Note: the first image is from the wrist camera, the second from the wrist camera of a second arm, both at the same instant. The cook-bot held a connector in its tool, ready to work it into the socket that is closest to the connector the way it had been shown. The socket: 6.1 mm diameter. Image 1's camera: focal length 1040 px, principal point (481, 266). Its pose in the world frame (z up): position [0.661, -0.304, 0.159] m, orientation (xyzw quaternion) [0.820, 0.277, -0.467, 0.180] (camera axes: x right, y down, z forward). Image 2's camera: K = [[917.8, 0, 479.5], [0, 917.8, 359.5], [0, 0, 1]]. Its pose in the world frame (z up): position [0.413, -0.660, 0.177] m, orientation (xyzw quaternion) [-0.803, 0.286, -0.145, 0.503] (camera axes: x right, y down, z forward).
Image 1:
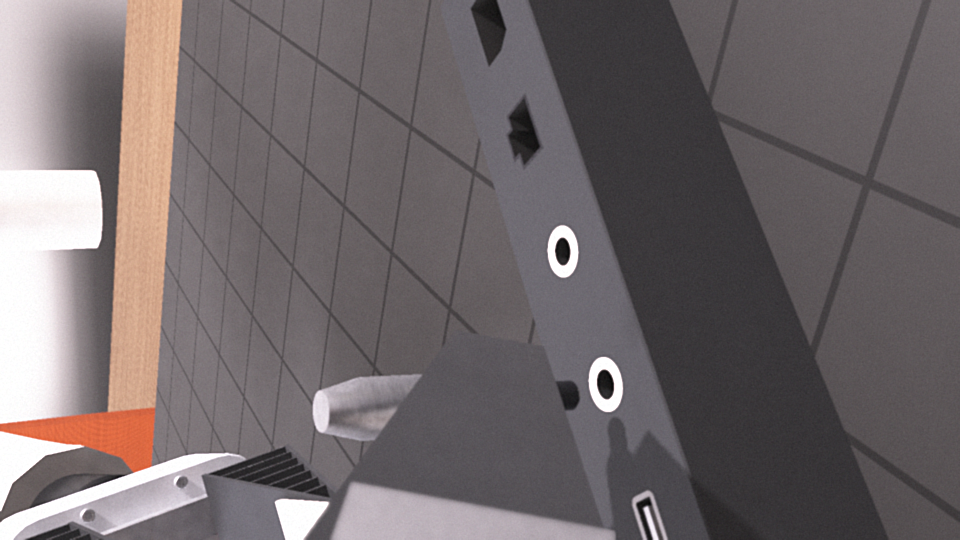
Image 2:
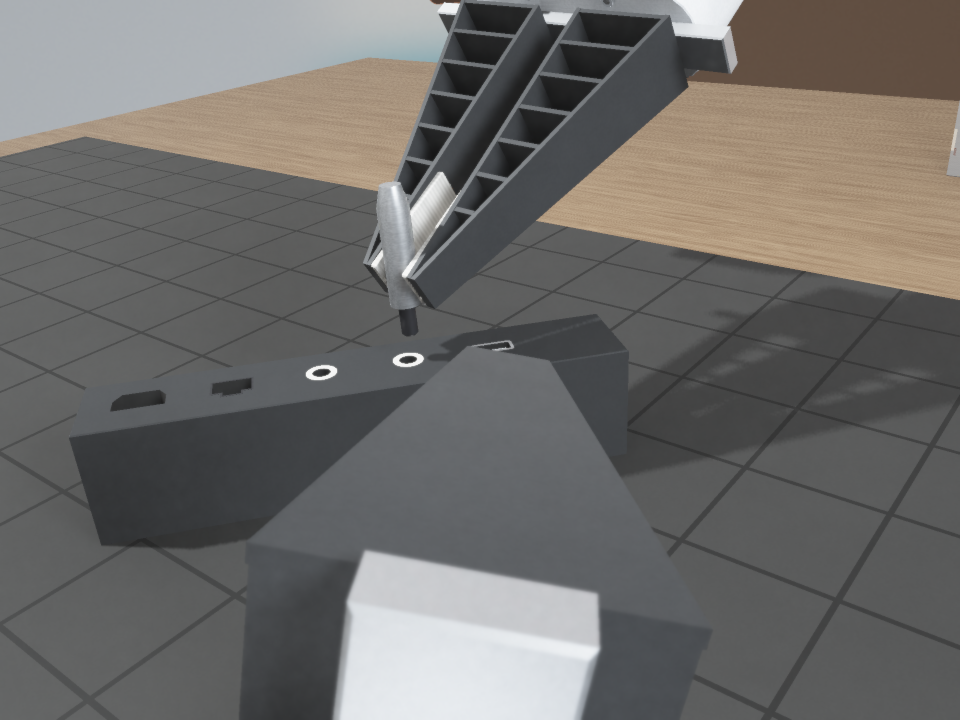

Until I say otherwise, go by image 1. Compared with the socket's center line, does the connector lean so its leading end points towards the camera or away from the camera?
Away
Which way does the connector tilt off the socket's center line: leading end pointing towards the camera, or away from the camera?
Away
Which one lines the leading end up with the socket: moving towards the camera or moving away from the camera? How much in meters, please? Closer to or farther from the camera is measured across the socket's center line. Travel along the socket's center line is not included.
Away, 0.002 m
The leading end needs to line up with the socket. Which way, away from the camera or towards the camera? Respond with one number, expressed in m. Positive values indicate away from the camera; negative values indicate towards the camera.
0.002
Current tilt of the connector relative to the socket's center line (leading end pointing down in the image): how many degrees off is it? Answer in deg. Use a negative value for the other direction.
3
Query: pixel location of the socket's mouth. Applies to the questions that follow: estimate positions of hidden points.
(605, 384)
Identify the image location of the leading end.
(574, 395)
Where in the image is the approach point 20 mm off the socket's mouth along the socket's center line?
(516, 394)
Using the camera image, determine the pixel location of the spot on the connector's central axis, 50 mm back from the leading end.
(321, 411)
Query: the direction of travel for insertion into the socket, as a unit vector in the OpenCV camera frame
[0.87, -0.04, 0.50]
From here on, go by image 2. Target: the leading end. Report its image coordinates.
(410, 334)
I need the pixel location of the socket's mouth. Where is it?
(408, 359)
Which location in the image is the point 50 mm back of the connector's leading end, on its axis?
(389, 184)
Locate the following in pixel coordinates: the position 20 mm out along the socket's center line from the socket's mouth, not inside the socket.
(402, 304)
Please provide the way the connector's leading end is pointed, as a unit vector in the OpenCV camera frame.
[0.10, 0.90, 0.42]
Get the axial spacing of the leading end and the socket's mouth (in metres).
0.009 m
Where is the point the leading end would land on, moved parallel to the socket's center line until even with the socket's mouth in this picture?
(412, 357)
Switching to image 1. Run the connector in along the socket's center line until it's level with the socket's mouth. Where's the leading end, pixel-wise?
(611, 390)
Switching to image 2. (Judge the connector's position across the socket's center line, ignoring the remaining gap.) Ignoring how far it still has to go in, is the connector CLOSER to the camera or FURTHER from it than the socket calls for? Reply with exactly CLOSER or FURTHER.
FURTHER
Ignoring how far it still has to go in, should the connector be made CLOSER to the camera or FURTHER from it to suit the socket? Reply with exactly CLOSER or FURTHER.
CLOSER
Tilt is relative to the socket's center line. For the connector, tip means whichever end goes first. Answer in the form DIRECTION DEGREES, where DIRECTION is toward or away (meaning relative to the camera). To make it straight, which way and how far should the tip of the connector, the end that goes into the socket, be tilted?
away 2
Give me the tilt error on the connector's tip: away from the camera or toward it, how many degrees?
Toward the camera, 2°
